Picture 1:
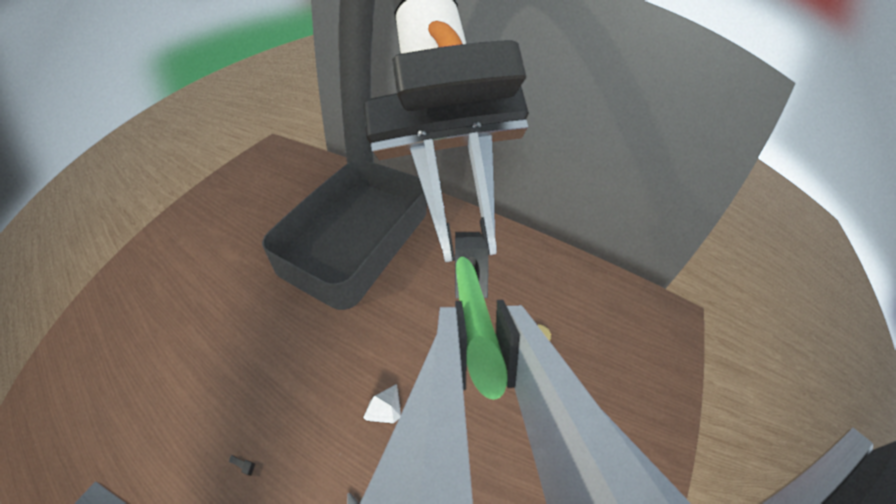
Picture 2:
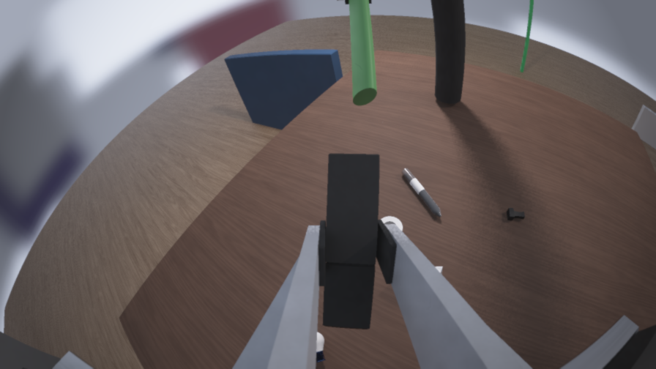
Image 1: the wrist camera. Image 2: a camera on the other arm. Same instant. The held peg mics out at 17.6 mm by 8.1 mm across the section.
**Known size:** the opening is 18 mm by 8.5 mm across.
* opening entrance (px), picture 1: x=471, y=274
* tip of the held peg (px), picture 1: x=466, y=275
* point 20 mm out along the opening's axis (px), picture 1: x=473, y=285
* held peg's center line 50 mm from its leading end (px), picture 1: x=476, y=321
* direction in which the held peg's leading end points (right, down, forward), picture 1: [-0.01, -0.20, 0.98]
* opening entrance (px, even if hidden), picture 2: x=355, y=159
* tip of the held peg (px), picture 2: x=364, y=97
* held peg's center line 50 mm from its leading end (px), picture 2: x=358, y=5
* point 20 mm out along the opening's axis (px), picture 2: x=356, y=110
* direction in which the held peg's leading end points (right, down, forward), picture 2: [-0.01, 1.00, -0.06]
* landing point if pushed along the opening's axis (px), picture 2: x=364, y=157
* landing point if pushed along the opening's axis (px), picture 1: x=465, y=263
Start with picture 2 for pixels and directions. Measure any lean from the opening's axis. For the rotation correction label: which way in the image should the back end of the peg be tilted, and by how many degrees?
Right, 1.6°
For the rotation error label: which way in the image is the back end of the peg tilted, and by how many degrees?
Left, 1.6°
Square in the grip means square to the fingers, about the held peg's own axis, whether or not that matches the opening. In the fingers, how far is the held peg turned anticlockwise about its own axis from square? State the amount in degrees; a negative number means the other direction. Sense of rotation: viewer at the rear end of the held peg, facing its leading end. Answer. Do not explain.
16.8
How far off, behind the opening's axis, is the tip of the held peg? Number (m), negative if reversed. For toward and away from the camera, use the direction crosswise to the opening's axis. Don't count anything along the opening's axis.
-0.0058
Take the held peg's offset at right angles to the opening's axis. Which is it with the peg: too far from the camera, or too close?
Too close to the camera, 5.8 mm.
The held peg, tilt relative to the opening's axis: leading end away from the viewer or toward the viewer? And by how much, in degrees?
toward, 0.1°
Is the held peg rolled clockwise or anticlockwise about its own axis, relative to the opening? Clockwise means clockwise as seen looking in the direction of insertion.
anticlockwise
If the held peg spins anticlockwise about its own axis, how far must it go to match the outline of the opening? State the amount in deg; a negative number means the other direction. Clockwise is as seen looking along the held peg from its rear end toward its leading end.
-16.8
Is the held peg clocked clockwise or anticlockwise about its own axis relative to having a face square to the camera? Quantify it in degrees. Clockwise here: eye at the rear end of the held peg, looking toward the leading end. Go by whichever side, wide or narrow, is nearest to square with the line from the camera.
anticlockwise, 17.3°
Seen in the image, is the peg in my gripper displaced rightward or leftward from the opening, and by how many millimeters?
Rightward, 3.3 mm
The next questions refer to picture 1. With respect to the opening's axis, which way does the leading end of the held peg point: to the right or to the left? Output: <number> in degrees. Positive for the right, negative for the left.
-1.6
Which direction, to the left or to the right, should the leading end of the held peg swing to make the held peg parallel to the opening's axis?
right
